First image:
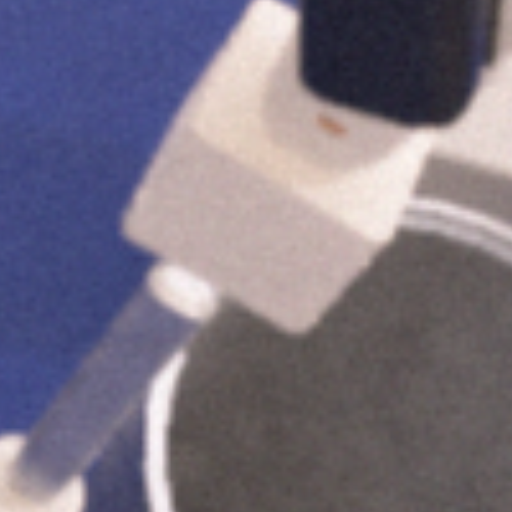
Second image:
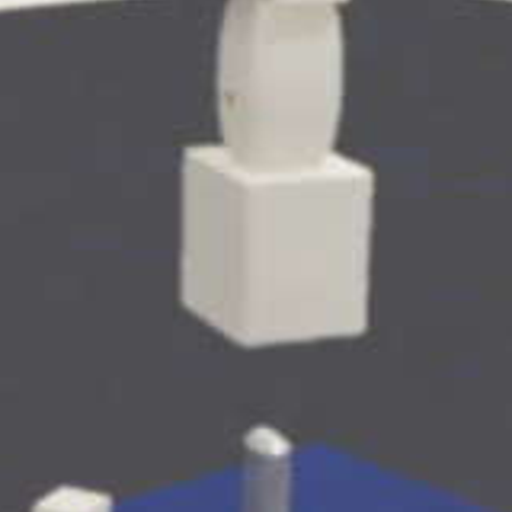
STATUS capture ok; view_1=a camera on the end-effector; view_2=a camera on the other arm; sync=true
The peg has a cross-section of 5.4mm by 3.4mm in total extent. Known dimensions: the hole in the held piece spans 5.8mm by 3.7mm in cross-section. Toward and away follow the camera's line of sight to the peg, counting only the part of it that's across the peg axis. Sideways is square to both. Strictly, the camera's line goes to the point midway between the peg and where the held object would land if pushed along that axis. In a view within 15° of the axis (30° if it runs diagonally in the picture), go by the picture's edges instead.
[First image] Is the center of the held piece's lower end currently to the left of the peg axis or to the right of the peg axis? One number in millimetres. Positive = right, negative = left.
0
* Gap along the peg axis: 11 mm
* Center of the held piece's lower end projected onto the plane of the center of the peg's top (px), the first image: x=188, y=285
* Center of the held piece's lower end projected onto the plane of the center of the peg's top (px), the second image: x=267, y=435
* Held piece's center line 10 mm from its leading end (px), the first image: x=295, y=149
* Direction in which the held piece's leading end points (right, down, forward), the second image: [-0.02, 0.94, 0.34]
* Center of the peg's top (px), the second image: x=267, y=435
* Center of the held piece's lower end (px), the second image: x=271, y=319
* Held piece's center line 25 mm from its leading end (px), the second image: x=280, y=45
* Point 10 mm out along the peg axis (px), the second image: x=271, y=332
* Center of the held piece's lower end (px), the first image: x=242, y=216
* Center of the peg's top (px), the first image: x=188, y=285
